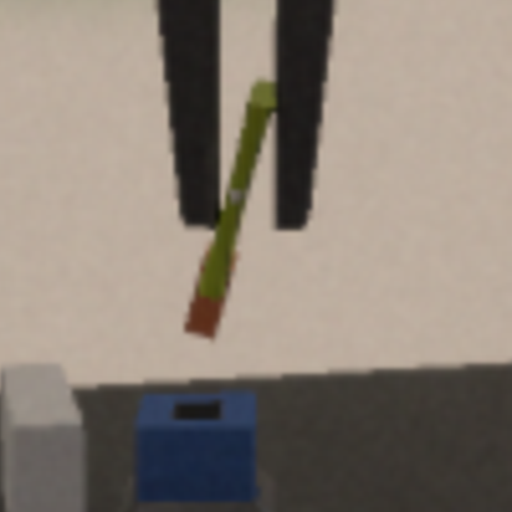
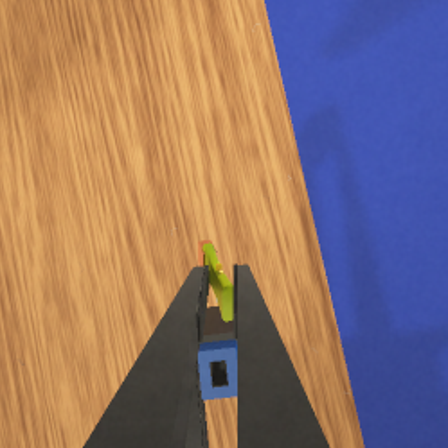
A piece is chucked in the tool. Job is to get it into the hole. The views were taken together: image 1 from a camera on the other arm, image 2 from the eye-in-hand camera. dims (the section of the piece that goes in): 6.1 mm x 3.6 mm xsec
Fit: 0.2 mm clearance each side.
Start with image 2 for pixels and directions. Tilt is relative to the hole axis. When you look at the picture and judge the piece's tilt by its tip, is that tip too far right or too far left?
The tip is too far left.
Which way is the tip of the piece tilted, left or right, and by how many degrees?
Left, 19 degrees
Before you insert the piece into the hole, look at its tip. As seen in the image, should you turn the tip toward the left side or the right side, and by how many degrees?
The right side, 19 degrees
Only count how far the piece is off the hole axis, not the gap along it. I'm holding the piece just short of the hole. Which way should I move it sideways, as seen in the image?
Right.
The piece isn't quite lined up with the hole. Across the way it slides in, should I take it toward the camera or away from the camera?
away
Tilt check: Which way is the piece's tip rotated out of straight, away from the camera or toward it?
The tip is rotated 11° toward the camera.
